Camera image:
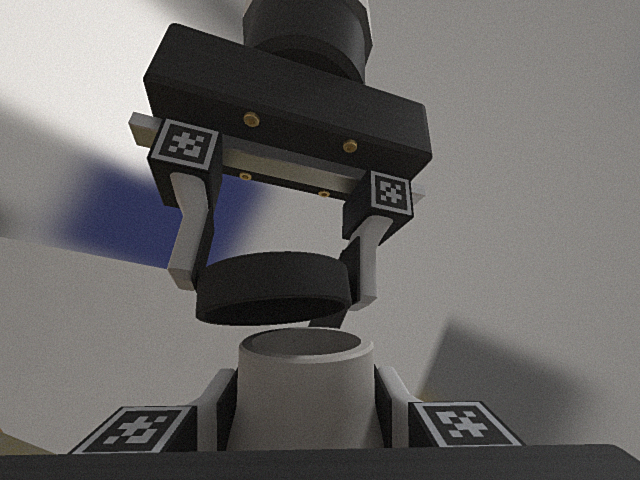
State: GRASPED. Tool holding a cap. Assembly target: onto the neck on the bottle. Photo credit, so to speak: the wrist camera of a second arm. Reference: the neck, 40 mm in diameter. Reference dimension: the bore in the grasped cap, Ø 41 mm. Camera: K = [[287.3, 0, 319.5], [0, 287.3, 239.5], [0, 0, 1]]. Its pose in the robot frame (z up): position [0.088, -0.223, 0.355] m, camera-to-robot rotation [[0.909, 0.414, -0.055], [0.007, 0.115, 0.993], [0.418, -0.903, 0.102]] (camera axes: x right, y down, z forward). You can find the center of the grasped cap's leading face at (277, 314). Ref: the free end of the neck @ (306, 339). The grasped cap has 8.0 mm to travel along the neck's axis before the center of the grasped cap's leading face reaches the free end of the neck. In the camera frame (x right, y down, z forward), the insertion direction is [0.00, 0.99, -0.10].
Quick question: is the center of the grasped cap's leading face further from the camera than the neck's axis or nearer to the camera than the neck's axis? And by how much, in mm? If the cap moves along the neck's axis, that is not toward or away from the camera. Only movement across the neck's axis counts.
2 mm nearer
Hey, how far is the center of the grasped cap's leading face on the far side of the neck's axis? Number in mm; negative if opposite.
-2
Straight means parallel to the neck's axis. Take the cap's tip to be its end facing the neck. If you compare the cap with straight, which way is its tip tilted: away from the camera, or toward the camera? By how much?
Toward the camera, 18 degrees
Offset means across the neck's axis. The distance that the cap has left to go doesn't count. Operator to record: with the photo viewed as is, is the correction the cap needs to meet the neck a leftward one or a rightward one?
Rightward
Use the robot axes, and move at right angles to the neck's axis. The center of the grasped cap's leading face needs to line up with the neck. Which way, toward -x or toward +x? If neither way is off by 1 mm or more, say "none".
+x
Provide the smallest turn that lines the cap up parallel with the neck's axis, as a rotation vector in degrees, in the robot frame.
[16, 6, 7]
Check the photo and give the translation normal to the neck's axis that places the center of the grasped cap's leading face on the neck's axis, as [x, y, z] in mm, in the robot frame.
[8.0, 2.8, 3.7]
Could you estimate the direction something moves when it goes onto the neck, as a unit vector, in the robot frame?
[0.41, 0.01, -0.91]
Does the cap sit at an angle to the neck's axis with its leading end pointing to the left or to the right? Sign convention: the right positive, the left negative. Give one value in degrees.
4
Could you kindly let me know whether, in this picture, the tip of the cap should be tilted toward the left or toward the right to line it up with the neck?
The tip should be tilted toward the left.
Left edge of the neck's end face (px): (242, 340)
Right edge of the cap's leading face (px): (350, 307)
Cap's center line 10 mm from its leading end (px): (275, 281)
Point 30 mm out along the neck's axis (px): (307, 241)
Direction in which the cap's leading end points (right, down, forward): [0.10, 0.91, -0.40]
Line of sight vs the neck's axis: 77°
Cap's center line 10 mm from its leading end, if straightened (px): (277, 280)
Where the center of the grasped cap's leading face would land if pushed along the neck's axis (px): (276, 341)
